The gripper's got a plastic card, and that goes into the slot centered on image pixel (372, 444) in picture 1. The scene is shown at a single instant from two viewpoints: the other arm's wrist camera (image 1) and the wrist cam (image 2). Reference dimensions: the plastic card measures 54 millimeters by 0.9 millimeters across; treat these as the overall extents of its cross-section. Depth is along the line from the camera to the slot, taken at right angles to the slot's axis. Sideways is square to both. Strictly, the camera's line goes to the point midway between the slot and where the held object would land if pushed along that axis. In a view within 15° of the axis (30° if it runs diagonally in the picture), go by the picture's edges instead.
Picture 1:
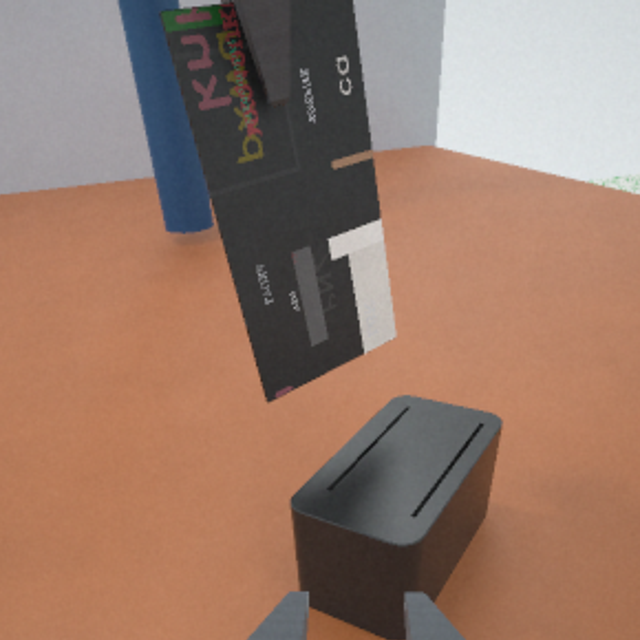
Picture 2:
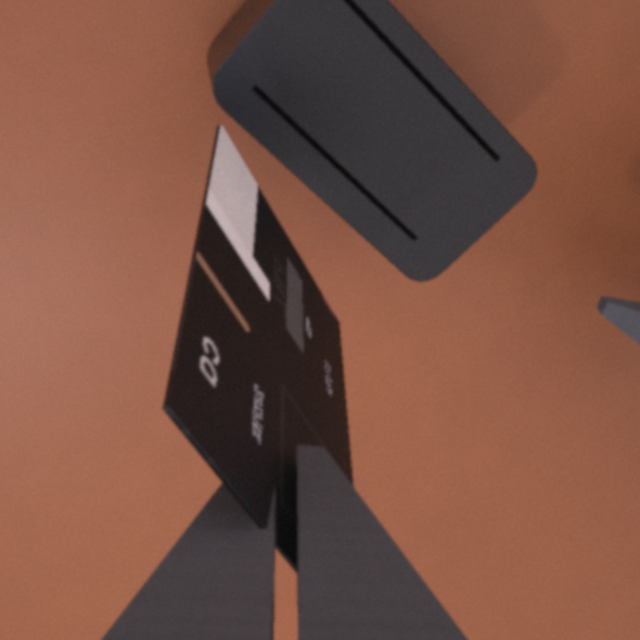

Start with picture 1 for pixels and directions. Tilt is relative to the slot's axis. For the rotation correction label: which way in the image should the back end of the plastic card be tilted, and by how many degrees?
Right, 9°
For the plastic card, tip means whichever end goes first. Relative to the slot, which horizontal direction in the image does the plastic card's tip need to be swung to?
Left
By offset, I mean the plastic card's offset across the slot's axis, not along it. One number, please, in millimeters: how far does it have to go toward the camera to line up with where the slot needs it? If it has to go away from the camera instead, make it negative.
+13.0 mm
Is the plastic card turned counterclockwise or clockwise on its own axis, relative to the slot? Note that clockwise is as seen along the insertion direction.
clockwise
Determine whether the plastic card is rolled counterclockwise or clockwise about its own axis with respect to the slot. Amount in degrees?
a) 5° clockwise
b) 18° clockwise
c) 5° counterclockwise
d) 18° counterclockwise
b
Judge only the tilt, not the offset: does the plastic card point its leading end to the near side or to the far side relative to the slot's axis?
near side
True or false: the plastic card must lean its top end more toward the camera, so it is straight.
True
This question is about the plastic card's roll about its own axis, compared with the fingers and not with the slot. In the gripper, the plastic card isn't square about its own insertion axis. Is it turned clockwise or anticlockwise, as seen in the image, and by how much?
anticlockwise, 28°
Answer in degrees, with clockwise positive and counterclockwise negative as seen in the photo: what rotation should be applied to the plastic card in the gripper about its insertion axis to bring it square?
+28°
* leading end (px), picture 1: [335, 368]
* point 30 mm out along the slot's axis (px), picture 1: [373, 352]
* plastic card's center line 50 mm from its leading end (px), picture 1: [299, 182]
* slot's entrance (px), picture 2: [339, 167]
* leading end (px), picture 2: [283, 231]
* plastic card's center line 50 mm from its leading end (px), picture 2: [281, 376]
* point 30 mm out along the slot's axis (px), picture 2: [366, 210]
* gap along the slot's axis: 19.9 mm
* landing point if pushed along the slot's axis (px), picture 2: [273, 201]
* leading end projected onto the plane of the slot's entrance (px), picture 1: [337, 424]
